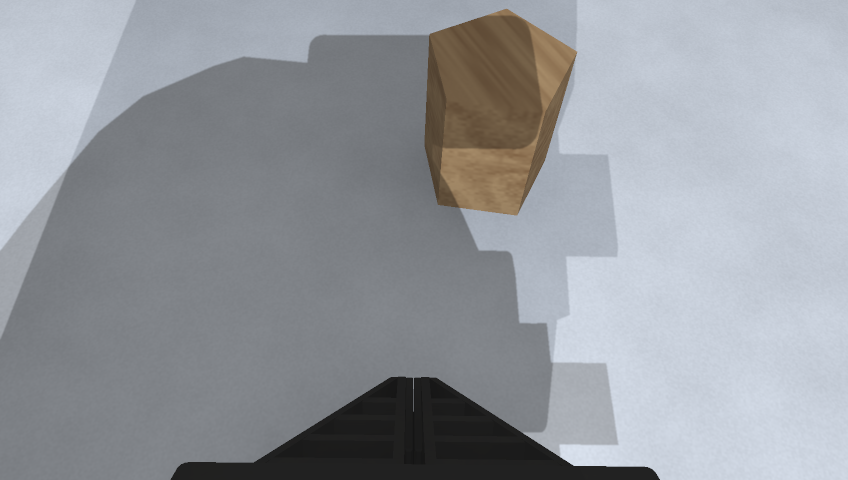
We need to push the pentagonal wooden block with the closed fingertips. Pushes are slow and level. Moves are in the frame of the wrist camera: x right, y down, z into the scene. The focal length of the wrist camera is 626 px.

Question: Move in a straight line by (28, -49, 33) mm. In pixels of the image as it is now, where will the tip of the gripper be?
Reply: (523, 177)

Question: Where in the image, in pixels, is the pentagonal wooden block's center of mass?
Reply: (490, 119)

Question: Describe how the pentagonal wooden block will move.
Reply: It slides, and turns counterclockwise by about 20° (seen from above).
